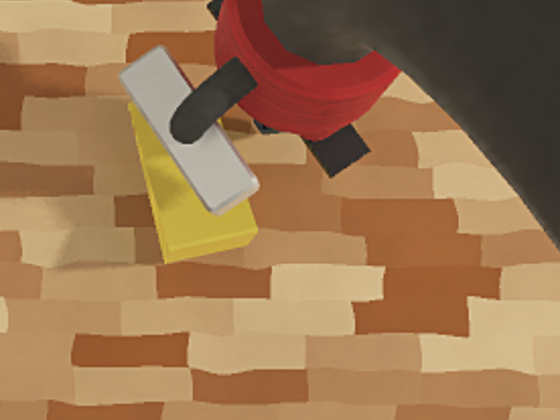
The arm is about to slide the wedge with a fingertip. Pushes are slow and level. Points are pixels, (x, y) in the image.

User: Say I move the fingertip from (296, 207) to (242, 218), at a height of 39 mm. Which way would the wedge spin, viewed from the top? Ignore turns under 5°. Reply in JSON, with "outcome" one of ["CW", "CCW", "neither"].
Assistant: {"outcome": "CW"}

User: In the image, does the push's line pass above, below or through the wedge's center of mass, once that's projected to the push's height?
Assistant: Below it

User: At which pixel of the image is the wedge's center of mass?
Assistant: (194, 192)

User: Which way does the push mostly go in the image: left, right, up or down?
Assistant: left
